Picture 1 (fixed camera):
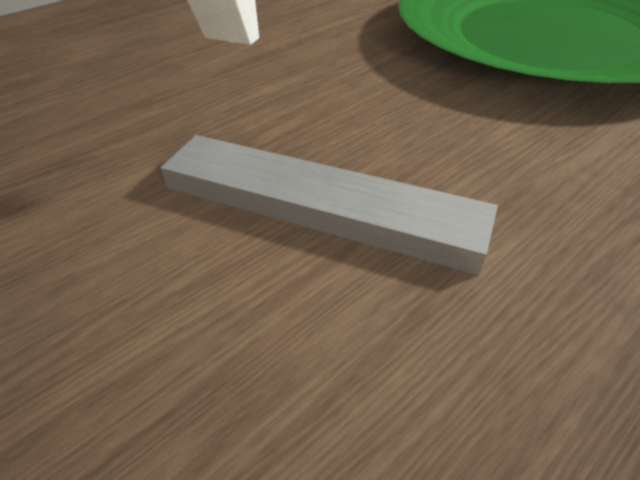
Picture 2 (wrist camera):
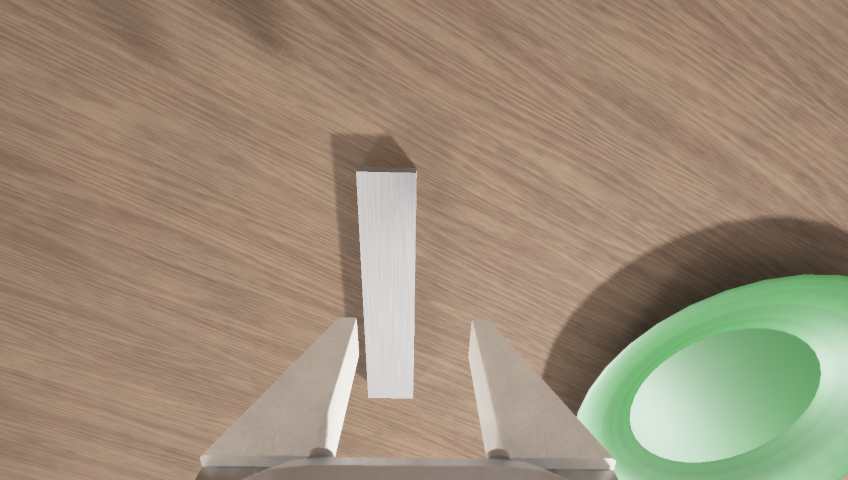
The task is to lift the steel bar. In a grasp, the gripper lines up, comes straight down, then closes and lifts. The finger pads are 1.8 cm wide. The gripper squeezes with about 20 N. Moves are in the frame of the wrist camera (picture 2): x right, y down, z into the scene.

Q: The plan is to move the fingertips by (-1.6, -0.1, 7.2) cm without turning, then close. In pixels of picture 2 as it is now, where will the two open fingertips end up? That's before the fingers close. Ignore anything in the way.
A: (354, 299) and (425, 300)

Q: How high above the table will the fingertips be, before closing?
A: 0.7 cm

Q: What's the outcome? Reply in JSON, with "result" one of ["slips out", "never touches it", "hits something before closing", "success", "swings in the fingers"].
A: {"result": "success"}
